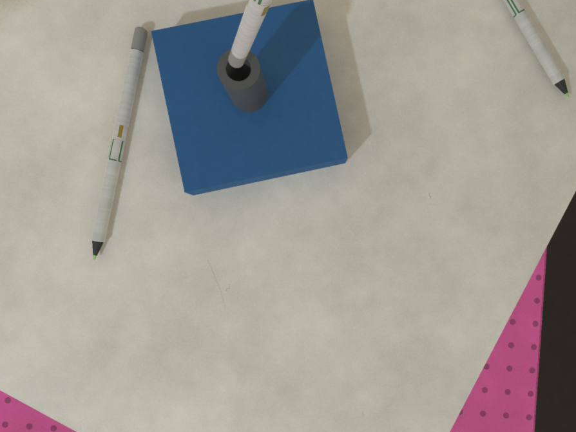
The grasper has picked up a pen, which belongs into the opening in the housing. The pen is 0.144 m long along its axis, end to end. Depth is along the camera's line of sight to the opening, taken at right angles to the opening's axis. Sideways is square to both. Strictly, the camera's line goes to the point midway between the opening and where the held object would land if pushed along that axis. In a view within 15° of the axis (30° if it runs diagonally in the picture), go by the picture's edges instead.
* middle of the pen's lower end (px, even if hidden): (235, 60)
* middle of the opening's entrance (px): (238, 68)
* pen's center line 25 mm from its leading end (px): (243, 42)
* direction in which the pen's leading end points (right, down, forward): [-0.30, 0.01, 0.95]
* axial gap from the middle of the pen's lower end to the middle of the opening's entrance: 4.8 mm
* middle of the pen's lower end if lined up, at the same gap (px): (236, 65)
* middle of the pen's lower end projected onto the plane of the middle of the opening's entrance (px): (237, 64)

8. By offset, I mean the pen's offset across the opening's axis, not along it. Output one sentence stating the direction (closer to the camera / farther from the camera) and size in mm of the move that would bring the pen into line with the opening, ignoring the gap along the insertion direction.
Move it 2.2 mm closer to the camera.

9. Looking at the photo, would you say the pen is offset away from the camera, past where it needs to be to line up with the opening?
Yes

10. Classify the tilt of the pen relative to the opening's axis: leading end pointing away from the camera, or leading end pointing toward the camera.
away
